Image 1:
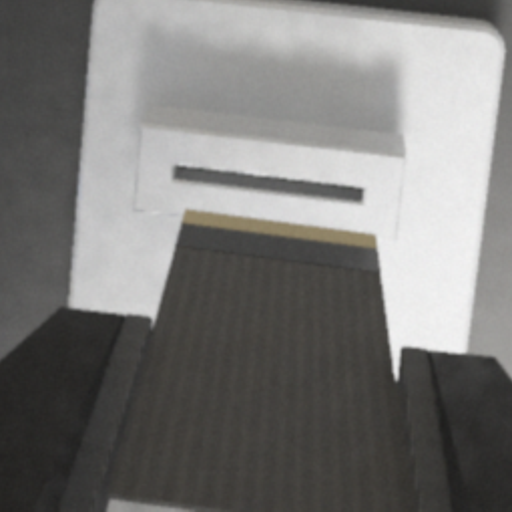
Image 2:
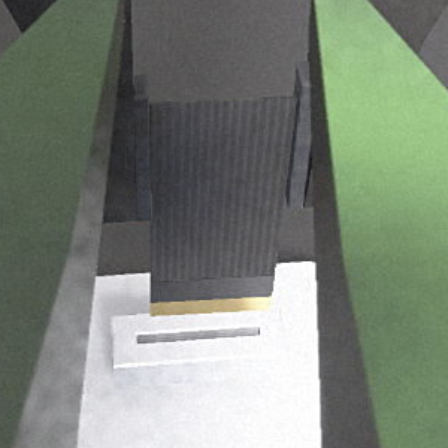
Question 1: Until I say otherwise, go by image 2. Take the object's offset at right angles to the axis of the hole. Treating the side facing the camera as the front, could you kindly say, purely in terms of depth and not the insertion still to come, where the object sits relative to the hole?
In front of it

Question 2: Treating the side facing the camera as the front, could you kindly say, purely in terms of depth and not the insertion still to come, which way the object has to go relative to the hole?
Toward the back

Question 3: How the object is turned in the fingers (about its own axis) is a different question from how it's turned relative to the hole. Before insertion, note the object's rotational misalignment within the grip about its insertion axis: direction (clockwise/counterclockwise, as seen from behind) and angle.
Clockwise, 2°

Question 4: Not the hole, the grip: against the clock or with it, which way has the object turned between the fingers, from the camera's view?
with

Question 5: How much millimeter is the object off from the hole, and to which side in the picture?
2 mm to the right
